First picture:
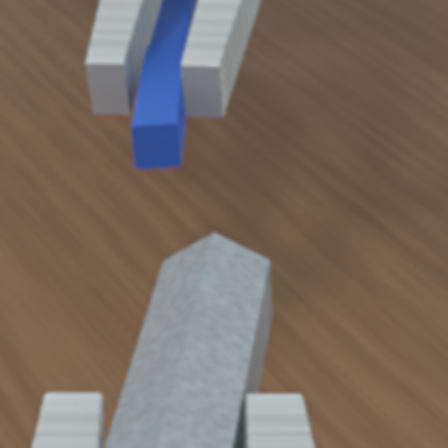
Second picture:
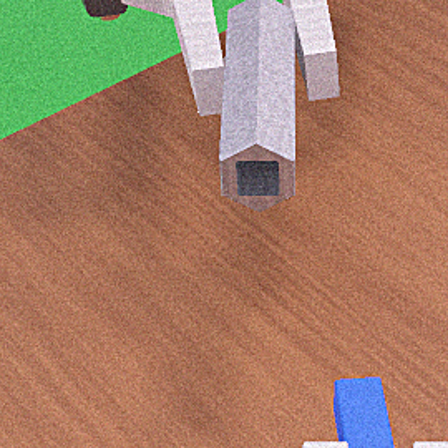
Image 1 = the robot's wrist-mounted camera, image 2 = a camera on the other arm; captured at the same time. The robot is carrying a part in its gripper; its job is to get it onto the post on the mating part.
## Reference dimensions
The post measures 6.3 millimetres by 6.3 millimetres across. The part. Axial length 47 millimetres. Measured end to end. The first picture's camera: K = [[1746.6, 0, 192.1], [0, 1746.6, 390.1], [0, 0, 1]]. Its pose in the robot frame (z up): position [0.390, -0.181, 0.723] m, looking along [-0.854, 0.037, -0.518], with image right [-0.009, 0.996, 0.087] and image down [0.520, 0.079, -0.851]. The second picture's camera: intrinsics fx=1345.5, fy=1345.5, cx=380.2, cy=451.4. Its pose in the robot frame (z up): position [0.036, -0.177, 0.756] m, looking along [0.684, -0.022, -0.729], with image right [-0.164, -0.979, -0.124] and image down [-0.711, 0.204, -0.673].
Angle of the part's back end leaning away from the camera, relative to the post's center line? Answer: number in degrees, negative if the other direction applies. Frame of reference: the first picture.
1

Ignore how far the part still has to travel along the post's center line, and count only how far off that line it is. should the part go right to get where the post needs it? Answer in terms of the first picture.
no

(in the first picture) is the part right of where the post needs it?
yes

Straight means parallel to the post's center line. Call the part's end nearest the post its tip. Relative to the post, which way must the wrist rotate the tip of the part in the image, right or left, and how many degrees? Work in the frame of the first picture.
Left, 5 degrees

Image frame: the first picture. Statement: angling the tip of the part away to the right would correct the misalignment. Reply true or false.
false

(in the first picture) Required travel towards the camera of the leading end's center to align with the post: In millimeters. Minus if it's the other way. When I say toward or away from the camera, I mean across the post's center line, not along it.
-4

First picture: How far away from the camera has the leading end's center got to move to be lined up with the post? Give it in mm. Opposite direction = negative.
4
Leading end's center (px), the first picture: (218, 286)
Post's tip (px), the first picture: (156, 146)
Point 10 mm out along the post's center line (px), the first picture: (151, 175)
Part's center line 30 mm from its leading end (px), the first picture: (183, 427)
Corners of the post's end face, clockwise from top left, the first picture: (130, 126), (177, 123), (181, 166), (135, 169)
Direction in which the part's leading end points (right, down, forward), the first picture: [0.13, -0.51, 0.85]
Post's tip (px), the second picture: (357, 395)
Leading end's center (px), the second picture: (257, 178)
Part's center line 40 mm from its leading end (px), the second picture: (261, 46)
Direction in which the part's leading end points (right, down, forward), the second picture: [0.05, 0.73, -0.68]
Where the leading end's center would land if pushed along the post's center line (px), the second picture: (284, 388)
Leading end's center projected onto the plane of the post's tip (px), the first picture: (227, 127)

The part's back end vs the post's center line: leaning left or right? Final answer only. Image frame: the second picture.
Right

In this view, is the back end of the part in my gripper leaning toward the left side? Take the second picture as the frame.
No

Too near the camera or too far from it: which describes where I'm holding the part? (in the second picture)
Too near the camera.

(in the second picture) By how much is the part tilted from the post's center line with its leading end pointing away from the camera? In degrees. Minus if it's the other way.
-1
